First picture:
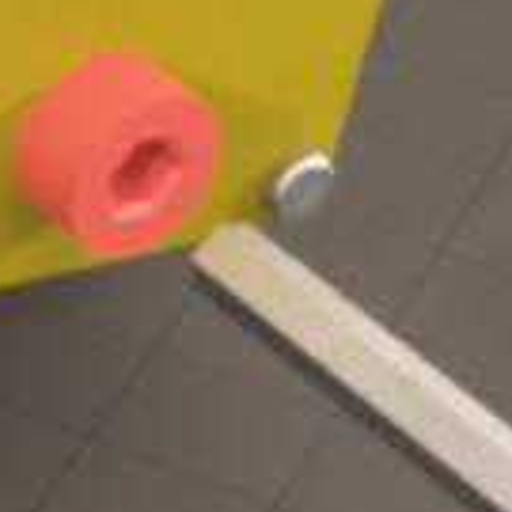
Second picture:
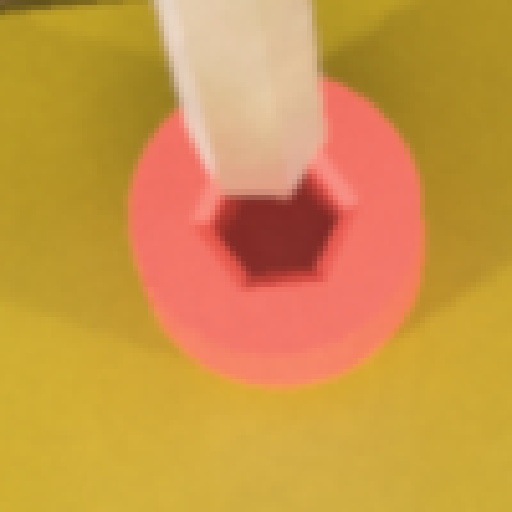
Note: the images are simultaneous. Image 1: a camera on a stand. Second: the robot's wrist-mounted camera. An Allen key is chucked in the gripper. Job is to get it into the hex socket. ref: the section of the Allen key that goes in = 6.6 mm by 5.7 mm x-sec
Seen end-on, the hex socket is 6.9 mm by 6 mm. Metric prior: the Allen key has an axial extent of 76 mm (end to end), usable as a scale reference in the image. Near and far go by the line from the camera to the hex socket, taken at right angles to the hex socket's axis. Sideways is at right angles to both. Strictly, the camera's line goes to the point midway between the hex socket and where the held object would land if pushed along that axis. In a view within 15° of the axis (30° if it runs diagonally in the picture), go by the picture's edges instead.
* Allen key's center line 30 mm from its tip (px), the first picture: [466, 452]
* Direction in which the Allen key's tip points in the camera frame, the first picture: [-0.49, -0.57, 0.66]
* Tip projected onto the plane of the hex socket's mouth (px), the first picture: [145, 192]
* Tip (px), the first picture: [218, 253]

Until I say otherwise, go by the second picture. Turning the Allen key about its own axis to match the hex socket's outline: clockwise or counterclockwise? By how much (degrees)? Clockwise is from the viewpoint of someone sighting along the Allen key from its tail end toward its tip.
Counterclockwise, 9 deg

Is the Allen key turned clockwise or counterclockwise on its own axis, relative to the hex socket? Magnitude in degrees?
Clockwise, 9 deg
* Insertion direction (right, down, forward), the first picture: [-0.49, -0.59, 0.65]
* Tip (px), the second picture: [258, 138]

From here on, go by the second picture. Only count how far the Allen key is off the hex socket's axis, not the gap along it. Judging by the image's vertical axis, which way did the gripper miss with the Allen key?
Up

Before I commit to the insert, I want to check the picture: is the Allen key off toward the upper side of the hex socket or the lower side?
It's off toward the upper side in the picture.
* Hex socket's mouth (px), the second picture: [275, 212]
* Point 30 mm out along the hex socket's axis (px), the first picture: [383, 375]
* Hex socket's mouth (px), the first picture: [146, 178]
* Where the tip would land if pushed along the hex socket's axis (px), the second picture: [266, 186]

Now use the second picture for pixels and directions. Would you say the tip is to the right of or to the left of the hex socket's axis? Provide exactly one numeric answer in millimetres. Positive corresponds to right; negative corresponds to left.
-0.5

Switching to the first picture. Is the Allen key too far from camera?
Yes

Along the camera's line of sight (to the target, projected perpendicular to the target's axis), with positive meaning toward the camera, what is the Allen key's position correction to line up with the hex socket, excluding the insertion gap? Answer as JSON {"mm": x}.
{"mm": 1.1}

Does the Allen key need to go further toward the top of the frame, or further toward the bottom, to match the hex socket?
Further toward the top

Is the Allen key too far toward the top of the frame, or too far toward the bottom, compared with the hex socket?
Too far toward the bottom
